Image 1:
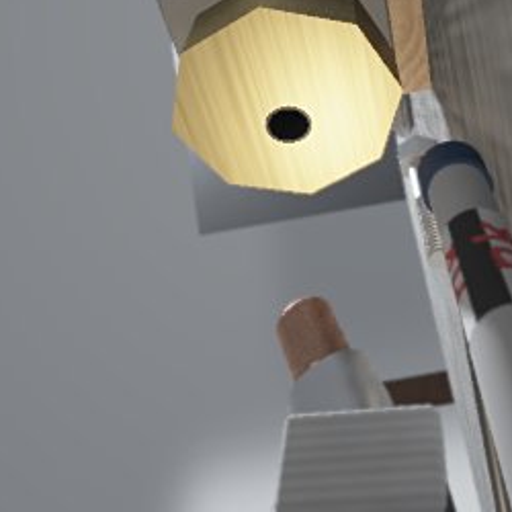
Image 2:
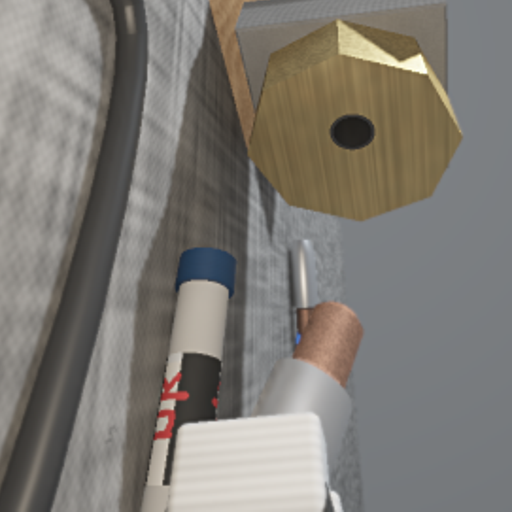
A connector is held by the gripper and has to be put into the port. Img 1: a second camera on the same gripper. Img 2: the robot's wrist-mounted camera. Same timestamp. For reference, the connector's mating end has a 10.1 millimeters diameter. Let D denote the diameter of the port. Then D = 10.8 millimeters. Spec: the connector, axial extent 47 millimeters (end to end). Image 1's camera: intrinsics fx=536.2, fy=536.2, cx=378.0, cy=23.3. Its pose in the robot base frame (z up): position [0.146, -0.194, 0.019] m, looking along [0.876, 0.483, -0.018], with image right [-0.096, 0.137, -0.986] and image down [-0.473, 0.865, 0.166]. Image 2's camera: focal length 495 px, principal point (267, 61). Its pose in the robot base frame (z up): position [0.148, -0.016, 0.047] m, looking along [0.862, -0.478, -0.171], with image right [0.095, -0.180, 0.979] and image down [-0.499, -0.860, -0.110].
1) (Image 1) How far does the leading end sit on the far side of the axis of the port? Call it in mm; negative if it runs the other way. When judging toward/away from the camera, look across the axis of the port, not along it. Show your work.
Image 1: leading end at (300, 312), port at (288, 125)
Image 2: leading end at (340, 314), port at (352, 132)
Let g be the gap along the axis, d the offset away from image 1's camera, and s the offset to the right in image 1
s ≈ 4.8 mm
In image 1 it looks 32.9 mm out along the axis: 0.63 g + 0.78 d - 0.02 s = 32.9
In image 2 it looks 34.2 mm out along the axis: 0.62 g - 0.77 d - 0.17 s = 34.2
Solving: g = 54.4 mm, d = -1.7 mm
=> -1.7
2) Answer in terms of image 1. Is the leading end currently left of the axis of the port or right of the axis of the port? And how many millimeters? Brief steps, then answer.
Leading end at (300, 312), port at (288, 125)
Gap along the axis ≈ 54.7 mm
Pushed straight in, it lands at (307, 120)
Its miss has a component of 18.1 px right
Scale that way ≈ 3.75 px/mm
Offset = 18.1 / 3.75 = 4.8 mm
=> 4.8 mm right
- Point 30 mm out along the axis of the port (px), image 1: (281, 211)
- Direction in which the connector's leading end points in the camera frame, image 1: [-0.46, -0.38, 0.80]
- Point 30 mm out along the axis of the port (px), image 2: (359, 212)
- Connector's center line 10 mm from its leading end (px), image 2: (321, 364)
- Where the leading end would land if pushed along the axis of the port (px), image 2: (334, 135)
